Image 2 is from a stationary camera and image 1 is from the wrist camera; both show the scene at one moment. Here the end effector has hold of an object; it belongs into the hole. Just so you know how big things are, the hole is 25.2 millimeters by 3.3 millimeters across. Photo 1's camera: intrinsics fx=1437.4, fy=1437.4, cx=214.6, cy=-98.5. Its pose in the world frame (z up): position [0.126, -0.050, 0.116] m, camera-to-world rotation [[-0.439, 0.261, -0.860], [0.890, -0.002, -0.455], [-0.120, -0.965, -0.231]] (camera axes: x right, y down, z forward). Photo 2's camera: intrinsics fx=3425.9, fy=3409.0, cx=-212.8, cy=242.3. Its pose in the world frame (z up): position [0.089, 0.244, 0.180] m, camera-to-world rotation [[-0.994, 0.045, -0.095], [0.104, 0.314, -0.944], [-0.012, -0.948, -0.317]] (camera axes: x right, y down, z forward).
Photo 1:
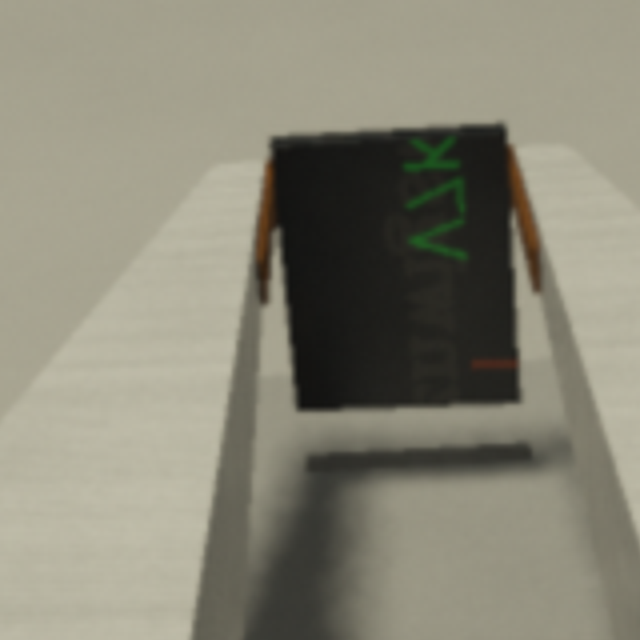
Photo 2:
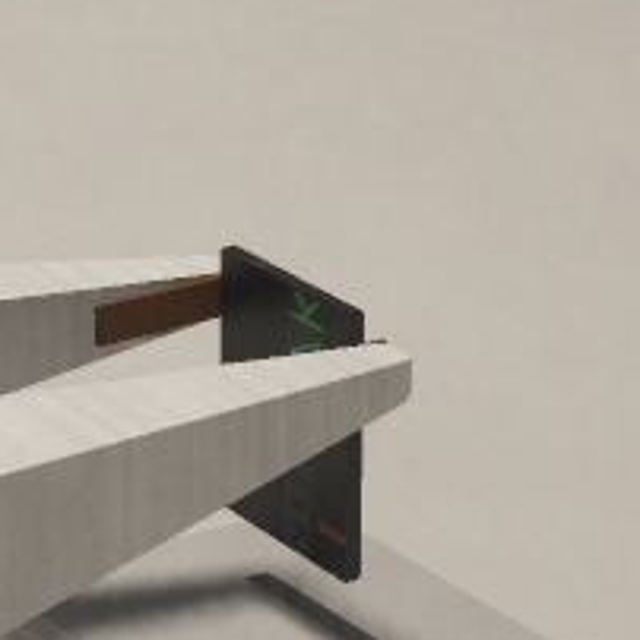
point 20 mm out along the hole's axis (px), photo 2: x=326, y=451
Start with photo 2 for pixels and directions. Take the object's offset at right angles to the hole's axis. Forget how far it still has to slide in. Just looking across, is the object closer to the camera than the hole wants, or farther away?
closer
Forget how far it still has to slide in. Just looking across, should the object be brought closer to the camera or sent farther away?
farther away
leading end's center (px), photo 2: x=288, y=542
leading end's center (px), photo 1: x=407, y=403
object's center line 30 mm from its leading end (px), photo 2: x=290, y=295
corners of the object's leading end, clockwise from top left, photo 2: x=220, y=505, x=235, y=501, x=360, y=580, x=344, y=584
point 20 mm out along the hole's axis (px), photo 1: x=401, y=296
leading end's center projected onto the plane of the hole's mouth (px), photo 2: x=285, y=620
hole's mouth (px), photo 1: x=417, y=457
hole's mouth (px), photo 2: x=319, y=614
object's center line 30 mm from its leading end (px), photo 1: x=388, y=150
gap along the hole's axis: 9.7 mm
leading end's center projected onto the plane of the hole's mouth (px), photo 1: x=415, y=482
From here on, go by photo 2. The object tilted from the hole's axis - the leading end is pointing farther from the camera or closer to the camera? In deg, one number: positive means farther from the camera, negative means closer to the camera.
3
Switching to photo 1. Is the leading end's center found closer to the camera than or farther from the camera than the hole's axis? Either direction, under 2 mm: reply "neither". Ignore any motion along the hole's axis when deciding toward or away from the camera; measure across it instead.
closer
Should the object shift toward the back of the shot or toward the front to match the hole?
Toward the back
